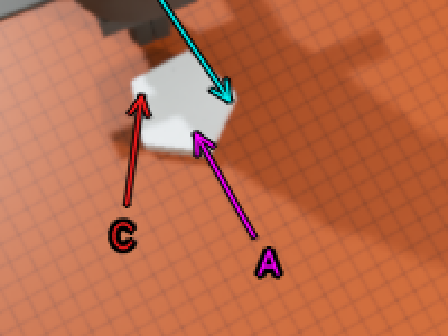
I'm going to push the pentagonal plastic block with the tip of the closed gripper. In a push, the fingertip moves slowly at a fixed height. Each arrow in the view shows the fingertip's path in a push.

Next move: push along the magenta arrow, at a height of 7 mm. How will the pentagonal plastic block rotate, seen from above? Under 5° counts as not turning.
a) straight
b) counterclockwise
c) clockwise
a
